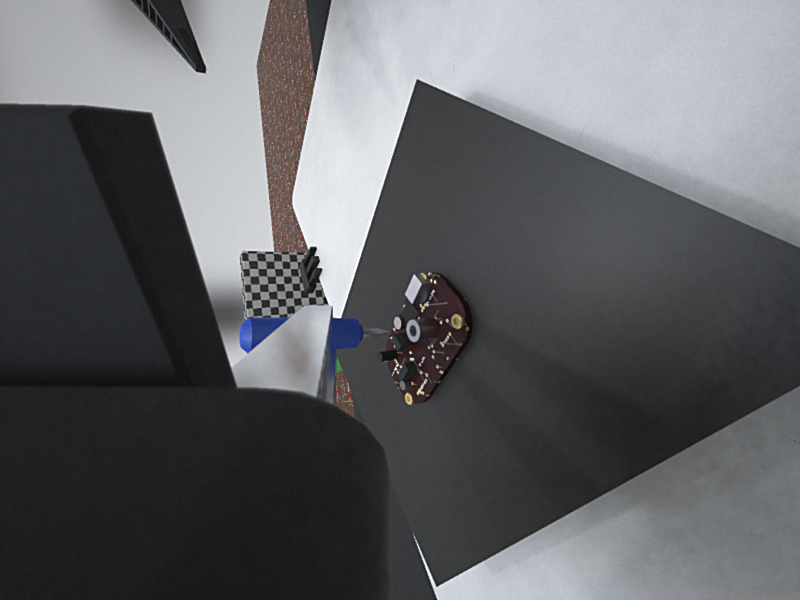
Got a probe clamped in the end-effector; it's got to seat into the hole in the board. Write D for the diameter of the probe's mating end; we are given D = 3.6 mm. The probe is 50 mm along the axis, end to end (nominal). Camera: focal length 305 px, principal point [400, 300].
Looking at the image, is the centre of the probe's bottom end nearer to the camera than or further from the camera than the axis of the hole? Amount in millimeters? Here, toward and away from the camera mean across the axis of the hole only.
9.0 mm further
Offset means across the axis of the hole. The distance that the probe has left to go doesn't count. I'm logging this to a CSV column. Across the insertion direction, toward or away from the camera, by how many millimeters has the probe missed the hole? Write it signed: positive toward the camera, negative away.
-9.0
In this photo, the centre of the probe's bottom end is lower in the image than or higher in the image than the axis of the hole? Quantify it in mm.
0.8 mm higher
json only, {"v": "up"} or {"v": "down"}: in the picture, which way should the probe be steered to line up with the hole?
{"v": "down"}
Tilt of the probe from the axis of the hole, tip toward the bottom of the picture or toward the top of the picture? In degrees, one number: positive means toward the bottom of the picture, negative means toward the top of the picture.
5
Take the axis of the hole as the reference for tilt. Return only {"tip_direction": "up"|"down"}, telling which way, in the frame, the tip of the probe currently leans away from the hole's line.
{"tip_direction": "down"}
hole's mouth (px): [413, 330]
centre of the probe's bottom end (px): [389, 331]
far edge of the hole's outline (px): [409, 331]
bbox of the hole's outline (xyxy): [409, 325, 416, 336]
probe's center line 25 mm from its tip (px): [325, 333]
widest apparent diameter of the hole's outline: 12 px
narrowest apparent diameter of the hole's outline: 7 px
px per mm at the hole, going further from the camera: 1.6
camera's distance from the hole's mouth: 11.2 cm
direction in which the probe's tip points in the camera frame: [0.82, 0.04, 0.57]
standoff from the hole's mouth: 4.6 mm
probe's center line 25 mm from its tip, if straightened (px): [325, 340]
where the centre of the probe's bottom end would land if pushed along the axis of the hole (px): [399, 330]
